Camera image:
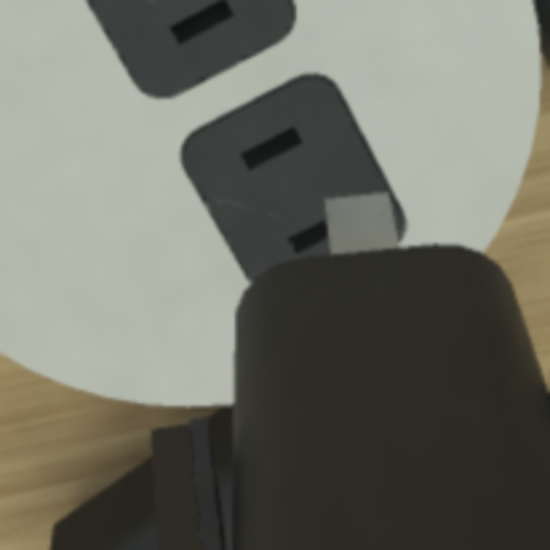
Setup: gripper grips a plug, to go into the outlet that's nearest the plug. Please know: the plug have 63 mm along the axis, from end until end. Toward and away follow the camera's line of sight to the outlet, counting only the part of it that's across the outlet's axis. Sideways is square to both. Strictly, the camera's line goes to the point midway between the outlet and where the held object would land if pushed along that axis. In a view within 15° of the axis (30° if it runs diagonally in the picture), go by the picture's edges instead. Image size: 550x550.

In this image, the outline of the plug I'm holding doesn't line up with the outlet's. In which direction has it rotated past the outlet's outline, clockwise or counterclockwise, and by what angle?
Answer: Clockwise, 20°.
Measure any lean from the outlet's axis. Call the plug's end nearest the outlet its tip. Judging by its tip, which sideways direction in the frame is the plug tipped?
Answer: Right
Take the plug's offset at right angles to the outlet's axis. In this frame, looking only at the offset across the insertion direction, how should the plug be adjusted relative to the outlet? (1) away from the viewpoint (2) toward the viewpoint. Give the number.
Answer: 1
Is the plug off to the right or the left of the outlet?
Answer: It's off to the right.
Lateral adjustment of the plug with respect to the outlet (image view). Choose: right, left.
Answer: Left
